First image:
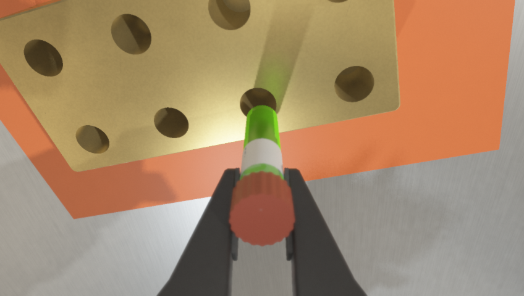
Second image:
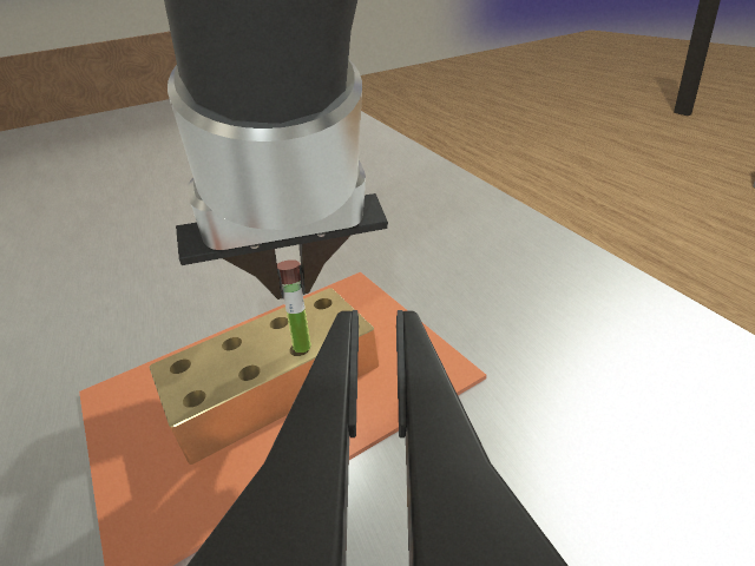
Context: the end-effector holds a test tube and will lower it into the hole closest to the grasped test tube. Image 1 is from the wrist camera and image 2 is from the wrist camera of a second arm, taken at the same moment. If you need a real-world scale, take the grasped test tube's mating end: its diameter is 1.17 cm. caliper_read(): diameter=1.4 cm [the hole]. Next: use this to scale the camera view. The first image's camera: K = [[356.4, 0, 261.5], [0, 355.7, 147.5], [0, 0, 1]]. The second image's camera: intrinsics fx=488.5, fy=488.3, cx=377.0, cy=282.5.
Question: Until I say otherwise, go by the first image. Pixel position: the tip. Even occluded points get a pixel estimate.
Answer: x=262, y=119
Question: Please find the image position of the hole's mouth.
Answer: x=258, y=104
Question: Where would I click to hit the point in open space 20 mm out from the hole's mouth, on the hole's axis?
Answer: x=253, y=131
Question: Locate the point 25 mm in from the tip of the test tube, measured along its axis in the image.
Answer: x=262, y=149
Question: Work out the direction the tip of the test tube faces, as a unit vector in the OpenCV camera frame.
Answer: [0.00, -0.45, 0.89]
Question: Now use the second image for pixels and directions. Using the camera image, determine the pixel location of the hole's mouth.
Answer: x=299, y=349
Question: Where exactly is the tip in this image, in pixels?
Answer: x=302, y=348
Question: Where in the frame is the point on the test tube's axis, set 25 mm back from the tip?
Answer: x=296, y=315
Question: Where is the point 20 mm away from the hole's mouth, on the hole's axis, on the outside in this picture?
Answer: x=293, y=325
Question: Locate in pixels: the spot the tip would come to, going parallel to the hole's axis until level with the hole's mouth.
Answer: x=303, y=352
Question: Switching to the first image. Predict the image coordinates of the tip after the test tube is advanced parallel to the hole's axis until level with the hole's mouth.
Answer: x=262, y=114
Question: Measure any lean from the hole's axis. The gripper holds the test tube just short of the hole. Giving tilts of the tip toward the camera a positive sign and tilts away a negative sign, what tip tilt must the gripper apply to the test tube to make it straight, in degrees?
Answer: +7°
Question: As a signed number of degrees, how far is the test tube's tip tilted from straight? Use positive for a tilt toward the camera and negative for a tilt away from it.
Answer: -7°
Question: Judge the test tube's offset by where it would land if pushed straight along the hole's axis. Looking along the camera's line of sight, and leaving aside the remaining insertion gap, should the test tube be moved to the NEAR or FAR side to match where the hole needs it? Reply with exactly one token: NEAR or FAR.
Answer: NEAR
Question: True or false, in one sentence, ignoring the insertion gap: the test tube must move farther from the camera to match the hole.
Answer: False, it must not move farther from the camera.
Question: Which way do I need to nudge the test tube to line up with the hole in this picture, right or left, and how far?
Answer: Left, 2.3 mm
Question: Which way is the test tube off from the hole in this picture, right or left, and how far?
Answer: Right, 2.3 mm
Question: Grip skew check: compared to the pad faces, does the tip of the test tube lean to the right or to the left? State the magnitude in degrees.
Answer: 0 degrees
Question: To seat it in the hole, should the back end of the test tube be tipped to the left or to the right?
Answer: left
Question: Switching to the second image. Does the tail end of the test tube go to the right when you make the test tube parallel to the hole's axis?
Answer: No
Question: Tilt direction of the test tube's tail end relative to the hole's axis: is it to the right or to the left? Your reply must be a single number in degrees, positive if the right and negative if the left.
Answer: +4
